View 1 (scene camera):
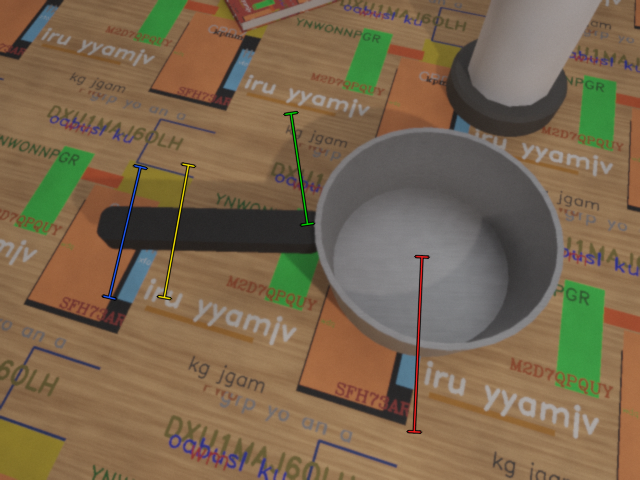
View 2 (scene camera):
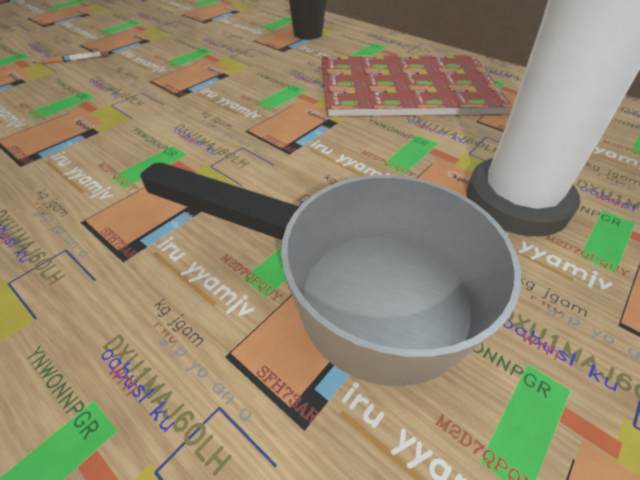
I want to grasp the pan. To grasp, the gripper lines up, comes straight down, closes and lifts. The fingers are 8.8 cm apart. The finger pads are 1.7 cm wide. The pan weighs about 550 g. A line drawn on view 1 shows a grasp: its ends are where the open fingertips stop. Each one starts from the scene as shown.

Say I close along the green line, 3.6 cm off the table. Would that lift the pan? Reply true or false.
false

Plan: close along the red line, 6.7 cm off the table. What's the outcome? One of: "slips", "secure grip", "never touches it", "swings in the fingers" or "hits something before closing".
never touches it
